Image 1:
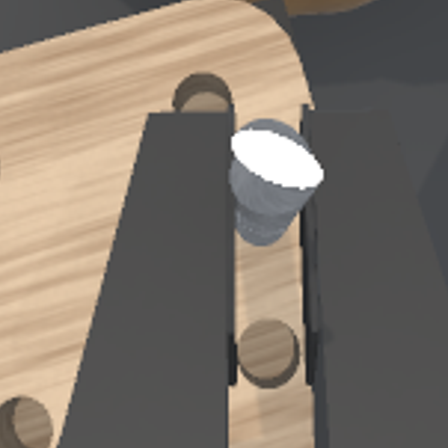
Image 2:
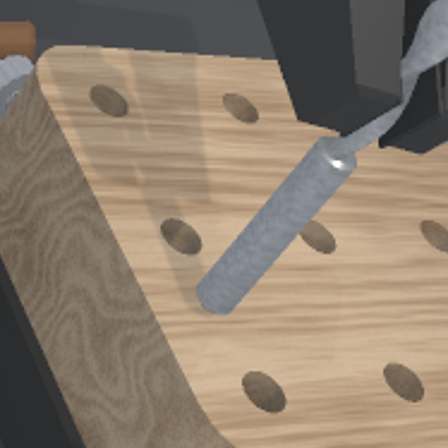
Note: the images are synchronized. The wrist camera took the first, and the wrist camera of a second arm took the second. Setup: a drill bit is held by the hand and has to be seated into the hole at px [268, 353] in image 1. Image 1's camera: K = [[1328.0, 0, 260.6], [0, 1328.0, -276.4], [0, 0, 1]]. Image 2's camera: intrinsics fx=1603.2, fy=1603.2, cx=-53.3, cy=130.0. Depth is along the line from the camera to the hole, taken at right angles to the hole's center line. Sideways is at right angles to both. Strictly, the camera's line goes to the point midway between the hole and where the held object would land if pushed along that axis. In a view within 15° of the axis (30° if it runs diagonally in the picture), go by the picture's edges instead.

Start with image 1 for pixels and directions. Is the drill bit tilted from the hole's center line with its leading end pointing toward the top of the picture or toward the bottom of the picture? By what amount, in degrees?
0 degrees

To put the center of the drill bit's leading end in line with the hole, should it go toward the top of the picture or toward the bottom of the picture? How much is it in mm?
13.3 mm down

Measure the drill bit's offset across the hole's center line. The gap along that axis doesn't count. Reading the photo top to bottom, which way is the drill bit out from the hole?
Toward the top

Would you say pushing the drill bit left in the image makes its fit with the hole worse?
Yes

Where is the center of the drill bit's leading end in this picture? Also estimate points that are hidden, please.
(261, 217)

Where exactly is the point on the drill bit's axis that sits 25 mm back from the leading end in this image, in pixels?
(264, 203)

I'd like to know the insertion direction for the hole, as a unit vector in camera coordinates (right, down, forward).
[-0.01, 0.39, 0.92]

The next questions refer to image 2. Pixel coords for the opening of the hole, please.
(181, 236)

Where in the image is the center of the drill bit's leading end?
(212, 300)

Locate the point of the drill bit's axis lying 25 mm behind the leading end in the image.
(312, 182)

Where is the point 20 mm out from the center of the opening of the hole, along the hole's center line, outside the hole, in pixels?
(254, 144)

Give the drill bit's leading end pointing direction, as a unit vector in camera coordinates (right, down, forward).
[-0.41, 0.67, 0.62]

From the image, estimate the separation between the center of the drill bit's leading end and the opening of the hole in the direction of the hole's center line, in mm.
2.2

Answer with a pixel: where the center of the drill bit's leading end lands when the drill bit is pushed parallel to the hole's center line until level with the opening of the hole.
(204, 310)

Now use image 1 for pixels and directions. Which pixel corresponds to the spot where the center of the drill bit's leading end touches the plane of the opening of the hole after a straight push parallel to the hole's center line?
(260, 218)
